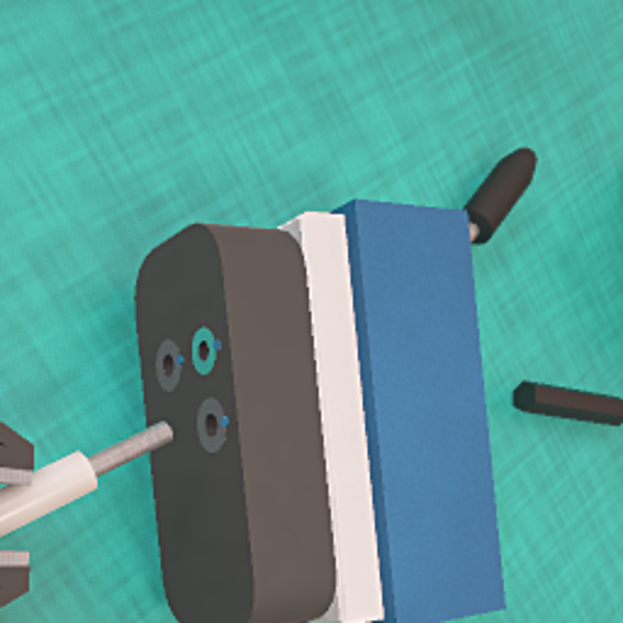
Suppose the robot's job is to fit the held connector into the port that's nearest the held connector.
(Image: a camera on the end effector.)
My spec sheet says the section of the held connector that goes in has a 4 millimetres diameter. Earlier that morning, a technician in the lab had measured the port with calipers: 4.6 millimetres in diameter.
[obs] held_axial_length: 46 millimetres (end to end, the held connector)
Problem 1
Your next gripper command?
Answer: Tilt the held connector's back end 21° up in the image and 2° closer to the camera, pivoting on its tip. Then guide it straight in.
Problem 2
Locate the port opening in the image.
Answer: [211, 425]
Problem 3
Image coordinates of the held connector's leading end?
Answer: [169, 430]
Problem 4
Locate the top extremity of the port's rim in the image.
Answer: [210, 413]
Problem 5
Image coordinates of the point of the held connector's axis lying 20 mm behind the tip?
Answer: [76, 475]
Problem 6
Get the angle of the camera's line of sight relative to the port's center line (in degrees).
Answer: 59
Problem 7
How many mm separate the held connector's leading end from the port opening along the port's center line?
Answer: 9.0 mm
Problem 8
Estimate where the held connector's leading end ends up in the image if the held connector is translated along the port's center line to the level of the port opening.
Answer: [210, 428]
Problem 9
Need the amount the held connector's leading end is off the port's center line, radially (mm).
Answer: 0.6
